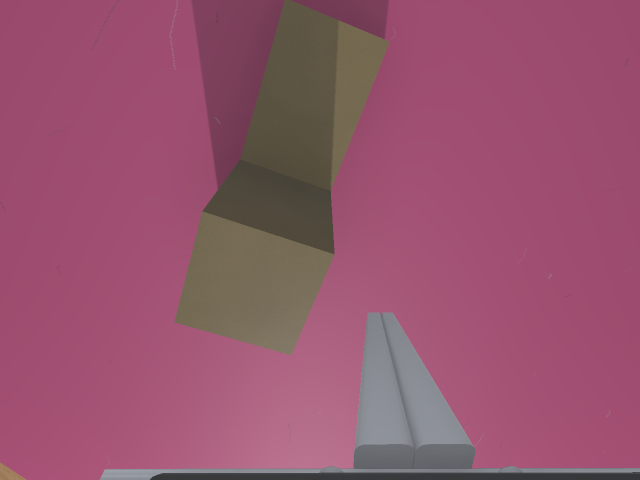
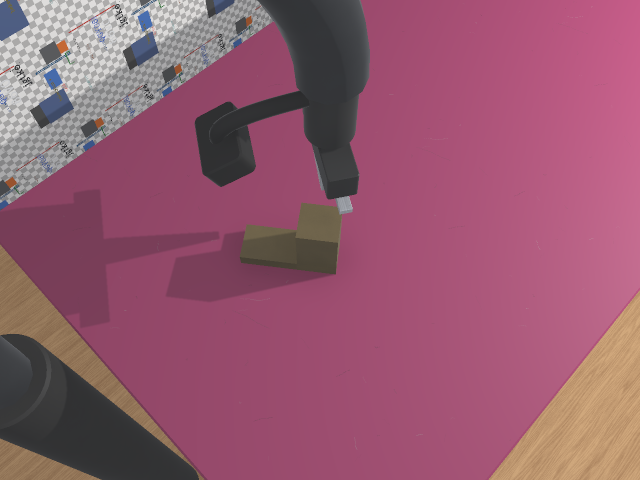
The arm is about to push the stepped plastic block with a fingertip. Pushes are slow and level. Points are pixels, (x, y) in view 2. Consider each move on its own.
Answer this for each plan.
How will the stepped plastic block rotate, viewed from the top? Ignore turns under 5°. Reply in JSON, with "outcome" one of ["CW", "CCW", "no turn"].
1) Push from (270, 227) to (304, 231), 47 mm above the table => {"outcome": "no turn"}
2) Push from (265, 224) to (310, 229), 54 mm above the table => {"outcome": "no turn"}
